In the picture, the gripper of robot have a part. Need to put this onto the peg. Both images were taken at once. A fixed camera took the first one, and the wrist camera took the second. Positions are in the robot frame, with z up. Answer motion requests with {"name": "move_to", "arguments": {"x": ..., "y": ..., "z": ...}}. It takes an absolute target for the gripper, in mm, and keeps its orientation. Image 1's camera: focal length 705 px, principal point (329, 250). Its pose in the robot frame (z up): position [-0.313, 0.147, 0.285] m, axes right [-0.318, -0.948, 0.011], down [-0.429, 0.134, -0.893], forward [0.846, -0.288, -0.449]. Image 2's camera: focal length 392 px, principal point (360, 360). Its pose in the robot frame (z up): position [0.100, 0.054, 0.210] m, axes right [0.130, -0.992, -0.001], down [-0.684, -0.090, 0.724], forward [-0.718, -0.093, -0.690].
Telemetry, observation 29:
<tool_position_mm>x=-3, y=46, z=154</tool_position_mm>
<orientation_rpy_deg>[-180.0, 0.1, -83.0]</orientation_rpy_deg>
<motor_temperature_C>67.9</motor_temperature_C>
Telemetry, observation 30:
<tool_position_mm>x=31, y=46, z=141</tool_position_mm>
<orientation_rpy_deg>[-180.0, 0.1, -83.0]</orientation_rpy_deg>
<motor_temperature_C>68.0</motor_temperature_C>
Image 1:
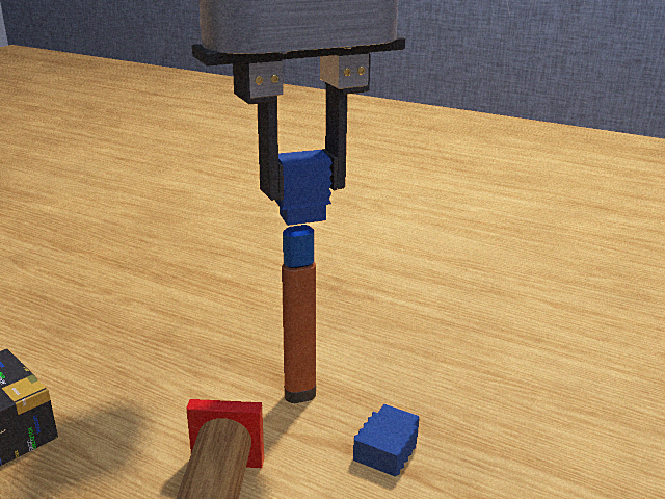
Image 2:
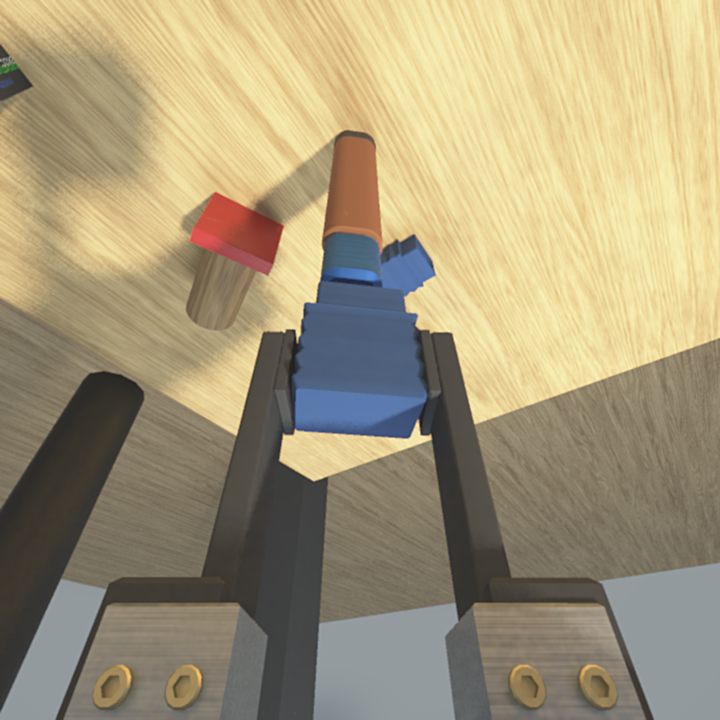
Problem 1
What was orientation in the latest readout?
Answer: [-180.0, 0.1, -83.0]
